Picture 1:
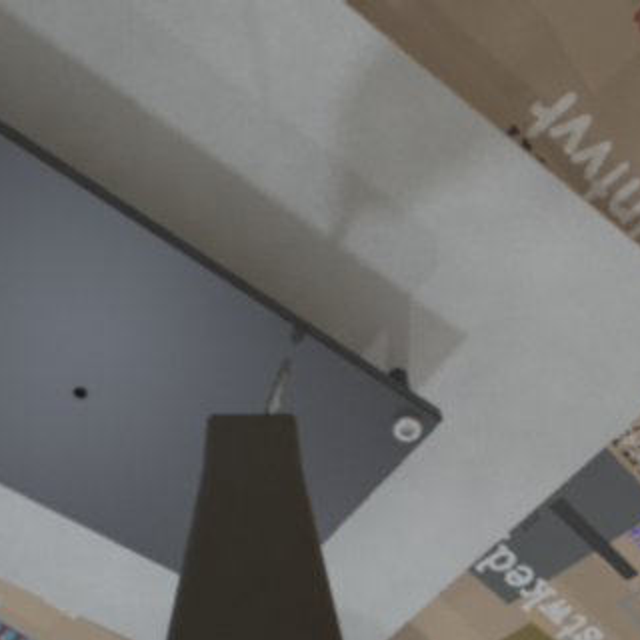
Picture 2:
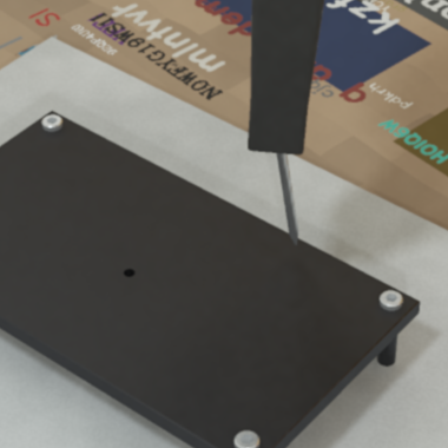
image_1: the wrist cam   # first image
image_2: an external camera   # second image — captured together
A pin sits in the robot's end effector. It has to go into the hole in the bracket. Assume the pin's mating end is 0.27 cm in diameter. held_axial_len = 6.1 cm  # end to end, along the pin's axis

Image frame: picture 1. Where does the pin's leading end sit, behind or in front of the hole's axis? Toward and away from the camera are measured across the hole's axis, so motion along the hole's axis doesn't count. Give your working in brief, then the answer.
Picture 1: tip at (288, 357), hole at (80, 393)
Picture 2: tip at (295, 244), hole at (129, 272)
Let g be the gap along the axis, d the offset away from picture 1's camera, and s the offset to the right in picture 1
s ≈ 39.3 mm
In picture 1 it looks -22.2 mm out along the axis: 0.55 g + 0.82 d - 0.16 s = -22.2
In picture 2 it looks 4.5 mm out along the axis: 0.73 g - 0.63 d - 0.28 s = 4.5
Solving: g = 2.8 mm, d = -21.3 mm
So: In front
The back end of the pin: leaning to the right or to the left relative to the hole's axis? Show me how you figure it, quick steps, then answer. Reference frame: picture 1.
Tip at (288, 357)
20 mm back along its center line: (272, 408)
If it were straight, that would be at (287, 410)
The difference has a component of 15.3 px to the left
At about 5.56 px/mm, that's 15.3 / 5.56 = 2.8 mm
Its back end leans asin(2.8 / 20) = 8° that way, so its tip points to the right
So: Left
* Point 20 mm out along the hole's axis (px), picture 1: (58, 446)
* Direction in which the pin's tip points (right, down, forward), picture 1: [0.15, -0.57, 0.81]
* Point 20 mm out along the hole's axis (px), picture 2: (125, 215)
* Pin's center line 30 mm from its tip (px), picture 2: (282, 156)
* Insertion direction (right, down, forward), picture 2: [-0.01, 0.78, 0.63]
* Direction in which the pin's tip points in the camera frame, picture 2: [0.12, 0.79, 0.61]
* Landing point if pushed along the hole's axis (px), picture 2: (295, 252)
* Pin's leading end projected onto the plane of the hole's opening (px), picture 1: (288, 350)
